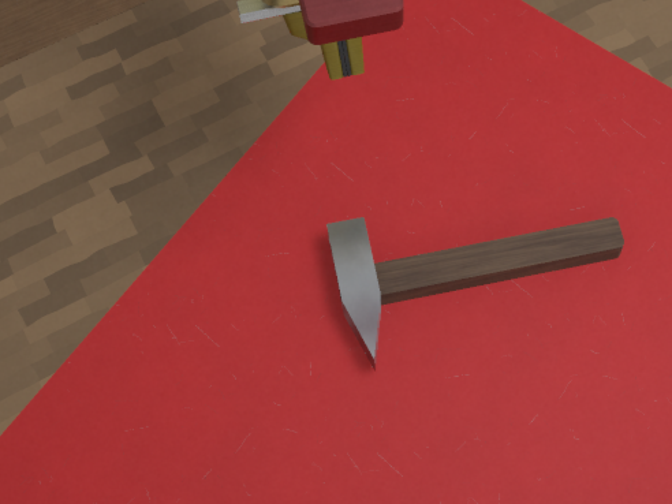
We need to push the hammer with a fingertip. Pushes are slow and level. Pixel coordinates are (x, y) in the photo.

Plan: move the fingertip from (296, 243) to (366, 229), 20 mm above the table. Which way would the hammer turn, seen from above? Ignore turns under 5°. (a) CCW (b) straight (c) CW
c
